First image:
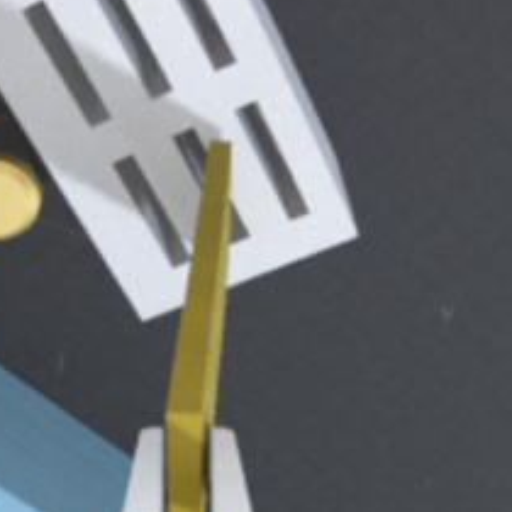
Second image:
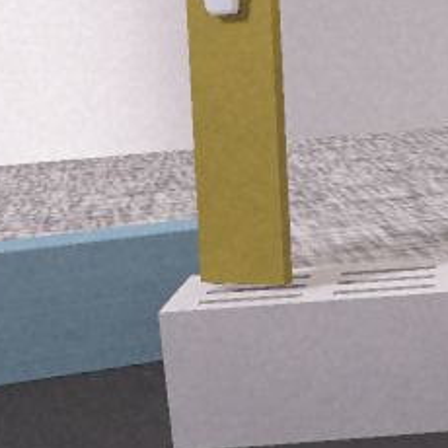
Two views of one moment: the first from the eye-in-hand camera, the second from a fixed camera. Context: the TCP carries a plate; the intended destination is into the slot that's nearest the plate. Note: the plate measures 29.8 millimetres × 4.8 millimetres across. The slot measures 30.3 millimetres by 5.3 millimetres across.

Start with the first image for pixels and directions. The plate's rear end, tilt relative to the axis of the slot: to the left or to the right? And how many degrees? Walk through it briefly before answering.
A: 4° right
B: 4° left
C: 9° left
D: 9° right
Tip at [219, 201]
50 mm back along its center line: [204, 329]
If it were straight, that would be at [225, 331]
The difference has a component of 21.4 px to the left
At about 5.59 px/mm, that's 21.4 / 5.59 = 3.8 mm
Its rear end leans asin(3.8 / 50) = 4° that way, so its tip points to the right
Final answer: B
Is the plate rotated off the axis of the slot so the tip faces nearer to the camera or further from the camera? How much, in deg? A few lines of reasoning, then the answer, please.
Tip at [219, 201]
50 mm back along its center line: [204, 329]
If it were straight, that would be at [225, 331]
The difference has a component of 2.4 px nearer to the camera
At about 4.57 px/mm, that's 2.4 / 4.57 = 0.5 mm
Its rear end leans asin(0.5 / 50) = 1° that way, so its tip points further from the camera
Final answer: 1° further
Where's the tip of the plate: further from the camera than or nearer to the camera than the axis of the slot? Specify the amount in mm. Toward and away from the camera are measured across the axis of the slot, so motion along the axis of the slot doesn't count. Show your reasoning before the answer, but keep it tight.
The first image: tip at [219, 201], slot at [212, 187]
The second image: tip at [246, 283], slot at [256, 289]
Let g be the gap along the axis, d the offset away from the first image's camera, and s the offset to the right in the first image
s ≈ 1.5 mm
In the first image it looks 3.1 mm out along the axis: 0.45 g + 0.89 d - 0.01 s = 3.1
In the second image it looks 2.1 mm out along the axis: 0.98 g + 0.1 d - 0.16 s = 2.1
Solving: g = 2.1 mm, d = 2.4 mm
Final answer: 2.4 mm further
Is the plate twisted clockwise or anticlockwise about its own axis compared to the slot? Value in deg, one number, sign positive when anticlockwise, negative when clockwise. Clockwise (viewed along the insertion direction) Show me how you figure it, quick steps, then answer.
Across its tip, its midline runs from [208, 201] to [230, 202]
Matched to the slot, that would run from [210, 205] to [229, 198]
So it's rolled about 26° clockwise
Final answer: -26
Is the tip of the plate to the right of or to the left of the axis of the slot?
Right
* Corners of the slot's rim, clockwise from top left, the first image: [171, 136], [193, 126], [251, 237], [230, 245]
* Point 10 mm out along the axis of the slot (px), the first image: [213, 209]
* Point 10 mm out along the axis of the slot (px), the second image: [253, 257]
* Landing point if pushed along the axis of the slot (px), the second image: [247, 289]
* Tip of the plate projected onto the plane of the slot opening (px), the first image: [219, 197]
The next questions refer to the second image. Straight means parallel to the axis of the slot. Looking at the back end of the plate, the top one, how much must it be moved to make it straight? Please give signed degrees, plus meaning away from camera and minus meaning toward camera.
-3°
